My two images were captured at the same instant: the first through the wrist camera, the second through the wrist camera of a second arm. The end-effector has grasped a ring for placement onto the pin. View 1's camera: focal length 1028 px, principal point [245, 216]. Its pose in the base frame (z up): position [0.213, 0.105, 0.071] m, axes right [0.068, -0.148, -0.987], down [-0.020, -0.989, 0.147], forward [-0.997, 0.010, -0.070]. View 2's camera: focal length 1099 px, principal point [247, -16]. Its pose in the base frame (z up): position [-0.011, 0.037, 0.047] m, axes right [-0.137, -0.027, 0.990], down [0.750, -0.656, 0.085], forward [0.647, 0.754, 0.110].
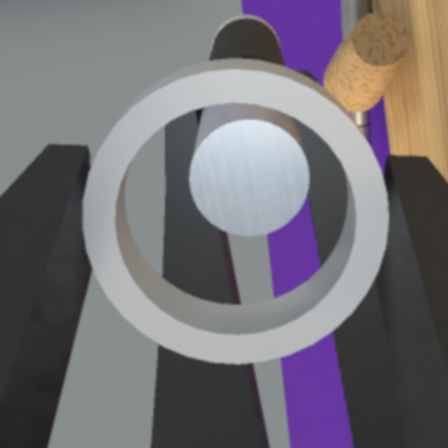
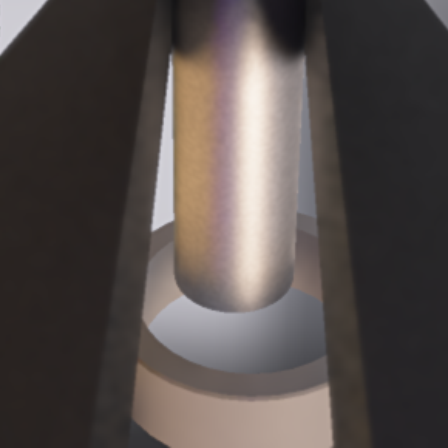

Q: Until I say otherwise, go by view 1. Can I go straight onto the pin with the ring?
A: Yes. It's lined up and straight, so slide it straight on.
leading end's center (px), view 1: [236, 200]
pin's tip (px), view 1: [249, 178]
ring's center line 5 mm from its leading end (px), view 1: [236, 211]
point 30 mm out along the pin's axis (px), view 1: [251, 260]
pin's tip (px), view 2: [234, 271]
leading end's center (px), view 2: [250, 290]
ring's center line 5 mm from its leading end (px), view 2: [249, 324]
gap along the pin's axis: 1.0 mm
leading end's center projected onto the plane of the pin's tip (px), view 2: [250, 283]
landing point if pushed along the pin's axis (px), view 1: [236, 197]

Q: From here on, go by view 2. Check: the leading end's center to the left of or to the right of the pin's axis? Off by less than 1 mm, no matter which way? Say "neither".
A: right

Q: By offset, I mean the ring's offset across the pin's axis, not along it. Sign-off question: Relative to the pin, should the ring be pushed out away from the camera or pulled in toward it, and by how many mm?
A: Out away from the camera, 1.9 mm
